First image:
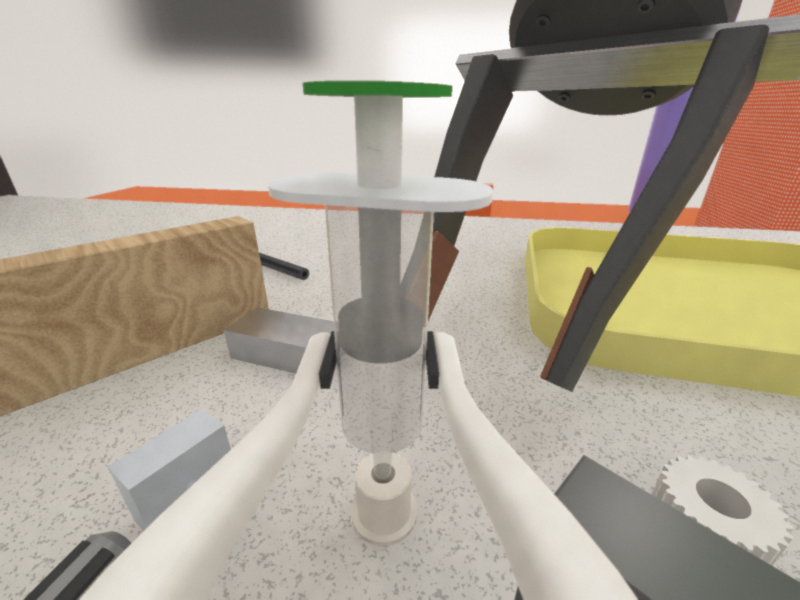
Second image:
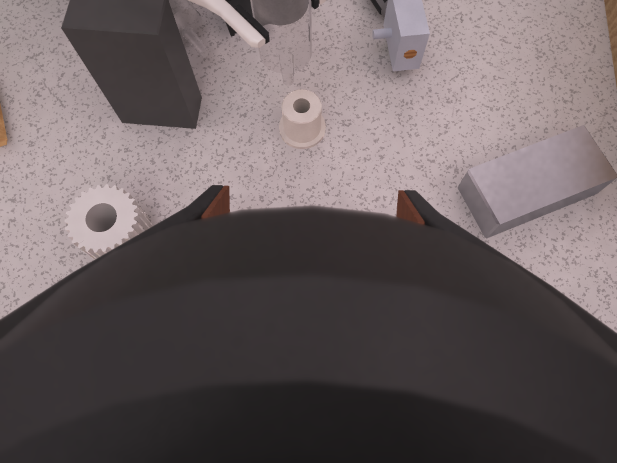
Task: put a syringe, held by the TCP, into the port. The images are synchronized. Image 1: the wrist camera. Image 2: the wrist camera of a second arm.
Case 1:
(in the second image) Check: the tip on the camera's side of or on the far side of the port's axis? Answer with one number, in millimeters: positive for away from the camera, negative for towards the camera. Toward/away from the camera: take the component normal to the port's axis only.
5.5

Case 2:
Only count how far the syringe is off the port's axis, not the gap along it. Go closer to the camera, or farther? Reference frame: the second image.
Closer.
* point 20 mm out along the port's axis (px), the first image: [381, 421]
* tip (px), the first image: [382, 472]
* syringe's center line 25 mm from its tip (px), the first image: [381, 398]
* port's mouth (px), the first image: [383, 473]
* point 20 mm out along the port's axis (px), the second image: [300, 75]
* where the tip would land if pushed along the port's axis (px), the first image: [383, 495]
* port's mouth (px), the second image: [301, 105]
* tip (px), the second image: [288, 81]
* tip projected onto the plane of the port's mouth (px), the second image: [289, 94]

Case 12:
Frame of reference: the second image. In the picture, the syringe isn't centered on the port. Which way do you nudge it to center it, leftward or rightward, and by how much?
Rightward, 4.7 mm

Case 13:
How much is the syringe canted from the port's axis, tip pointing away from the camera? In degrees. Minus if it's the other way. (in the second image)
0

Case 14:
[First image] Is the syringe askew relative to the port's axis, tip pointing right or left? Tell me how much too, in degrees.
1 degree left
